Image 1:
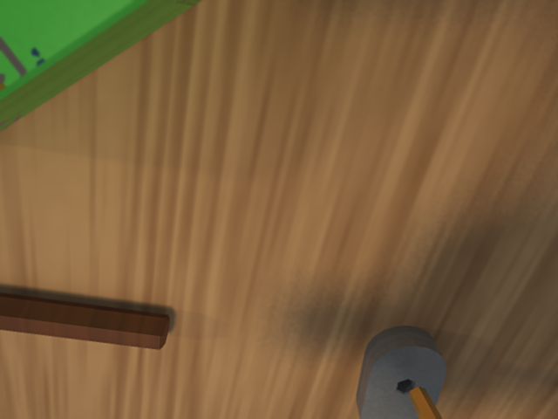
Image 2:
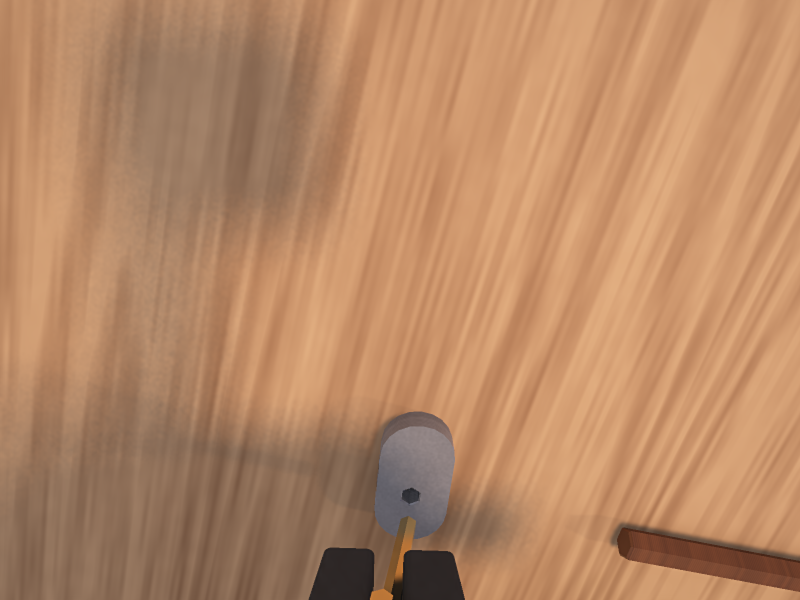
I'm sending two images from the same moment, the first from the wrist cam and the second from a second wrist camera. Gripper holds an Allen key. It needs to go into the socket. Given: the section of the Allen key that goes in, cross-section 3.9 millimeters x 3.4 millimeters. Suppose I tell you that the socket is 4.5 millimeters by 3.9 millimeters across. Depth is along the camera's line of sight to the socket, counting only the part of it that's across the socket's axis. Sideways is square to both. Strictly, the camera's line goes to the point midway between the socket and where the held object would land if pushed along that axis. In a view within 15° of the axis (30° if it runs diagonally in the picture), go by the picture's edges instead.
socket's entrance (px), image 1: [406, 387]
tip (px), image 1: [416, 391]
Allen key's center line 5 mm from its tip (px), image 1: [428, 413]
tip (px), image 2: [408, 522]
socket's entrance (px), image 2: [410, 496]
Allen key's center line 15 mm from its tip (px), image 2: [396, 575]
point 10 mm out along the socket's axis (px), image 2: [411, 529]
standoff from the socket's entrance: 4.2 mm
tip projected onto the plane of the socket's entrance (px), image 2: [408, 509]
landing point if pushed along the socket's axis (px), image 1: [410, 375]
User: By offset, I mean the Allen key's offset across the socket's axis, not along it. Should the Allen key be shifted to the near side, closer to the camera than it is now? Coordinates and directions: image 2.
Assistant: Yes
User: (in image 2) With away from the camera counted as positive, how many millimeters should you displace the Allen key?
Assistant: -3.5 mm
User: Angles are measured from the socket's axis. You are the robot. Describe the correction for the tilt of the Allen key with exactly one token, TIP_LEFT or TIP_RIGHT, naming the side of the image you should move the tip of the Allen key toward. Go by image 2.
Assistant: TIP_LEFT
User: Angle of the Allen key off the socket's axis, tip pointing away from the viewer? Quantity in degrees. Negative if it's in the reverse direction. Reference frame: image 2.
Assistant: +3
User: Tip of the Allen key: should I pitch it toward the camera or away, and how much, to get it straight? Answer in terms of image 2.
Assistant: Toward, 3°
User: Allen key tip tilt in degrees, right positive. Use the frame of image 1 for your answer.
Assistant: -8
